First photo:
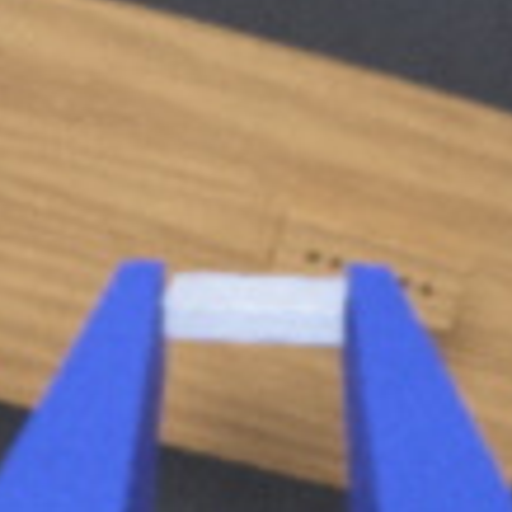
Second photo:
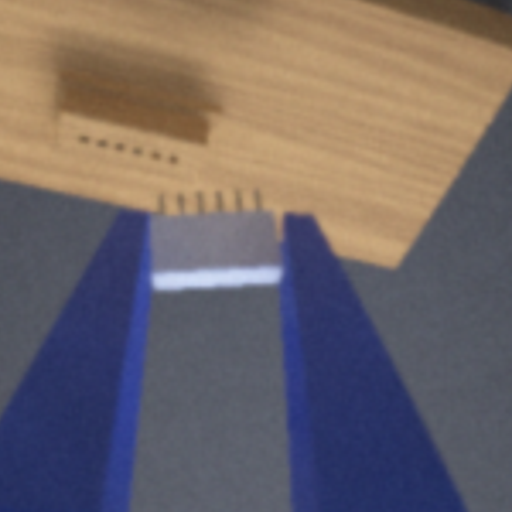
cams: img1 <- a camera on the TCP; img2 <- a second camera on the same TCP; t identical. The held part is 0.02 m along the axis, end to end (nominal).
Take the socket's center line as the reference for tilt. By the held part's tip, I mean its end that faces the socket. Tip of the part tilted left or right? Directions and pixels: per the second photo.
Left
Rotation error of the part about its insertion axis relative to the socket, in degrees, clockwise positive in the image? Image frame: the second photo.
-16
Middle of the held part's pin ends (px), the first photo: (265, 278)
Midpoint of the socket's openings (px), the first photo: (370, 274)
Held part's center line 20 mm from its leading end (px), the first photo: (251, 324)
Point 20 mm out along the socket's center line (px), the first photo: (388, 321)
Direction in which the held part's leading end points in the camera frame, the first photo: [0.18, -0.33, 0.93]
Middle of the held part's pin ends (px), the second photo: (208, 193)
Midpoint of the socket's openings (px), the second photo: (128, 149)
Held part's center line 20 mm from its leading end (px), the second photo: (217, 277)
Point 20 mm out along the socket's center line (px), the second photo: (116, 225)
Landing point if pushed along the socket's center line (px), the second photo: (211, 160)
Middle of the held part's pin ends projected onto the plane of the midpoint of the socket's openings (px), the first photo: (262, 259)
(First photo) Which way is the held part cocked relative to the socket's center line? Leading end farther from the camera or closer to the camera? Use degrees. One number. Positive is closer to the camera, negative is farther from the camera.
-3
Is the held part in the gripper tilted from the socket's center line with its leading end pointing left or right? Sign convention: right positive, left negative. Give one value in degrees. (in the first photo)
+6
